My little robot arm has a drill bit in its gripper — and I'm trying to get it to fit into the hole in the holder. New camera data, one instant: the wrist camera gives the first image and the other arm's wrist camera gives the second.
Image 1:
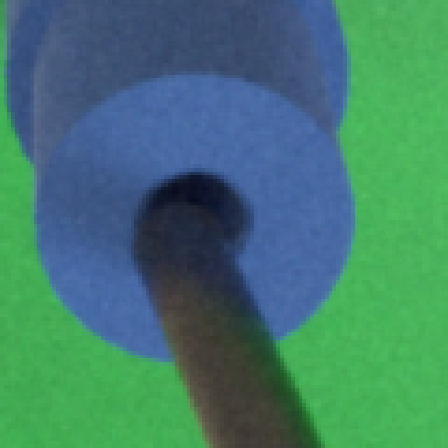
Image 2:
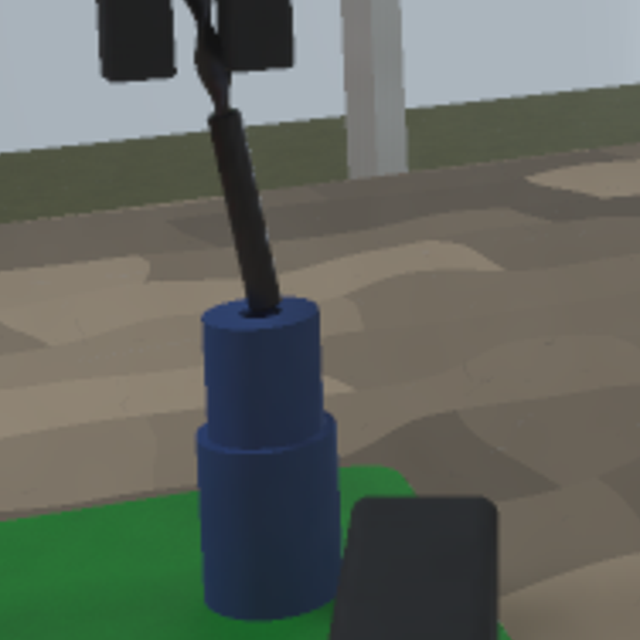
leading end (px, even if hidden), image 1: [176, 242]
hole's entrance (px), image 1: [194, 221]
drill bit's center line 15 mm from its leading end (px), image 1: [232, 371]
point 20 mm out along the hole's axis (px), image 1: [216, 398]
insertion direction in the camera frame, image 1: [0.00, -0.28, 0.96]
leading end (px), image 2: [265, 306]
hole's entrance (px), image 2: [260, 312]
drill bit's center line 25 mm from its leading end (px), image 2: [235, 166]
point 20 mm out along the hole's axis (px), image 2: [254, 195]
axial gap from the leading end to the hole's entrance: 0.5 mm
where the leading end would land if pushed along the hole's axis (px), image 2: [265, 309]
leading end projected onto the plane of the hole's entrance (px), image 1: [175, 237]
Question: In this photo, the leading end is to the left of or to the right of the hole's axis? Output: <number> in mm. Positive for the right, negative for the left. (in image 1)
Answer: -1.3
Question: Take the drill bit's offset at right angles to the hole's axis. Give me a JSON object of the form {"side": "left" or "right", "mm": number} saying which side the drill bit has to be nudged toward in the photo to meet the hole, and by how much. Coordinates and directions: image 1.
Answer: {"side": "right", "mm": 1.3}
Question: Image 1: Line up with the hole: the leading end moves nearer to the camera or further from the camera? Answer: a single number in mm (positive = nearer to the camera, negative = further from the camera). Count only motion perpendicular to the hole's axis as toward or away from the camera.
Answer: 0.9
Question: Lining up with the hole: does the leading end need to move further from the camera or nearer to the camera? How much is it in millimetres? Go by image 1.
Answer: nearer, 0.9 mm
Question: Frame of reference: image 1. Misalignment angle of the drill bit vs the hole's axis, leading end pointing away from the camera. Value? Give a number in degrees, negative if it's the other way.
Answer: -1.2
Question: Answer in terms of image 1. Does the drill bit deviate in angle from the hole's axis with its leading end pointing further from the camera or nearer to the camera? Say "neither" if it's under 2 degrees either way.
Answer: neither
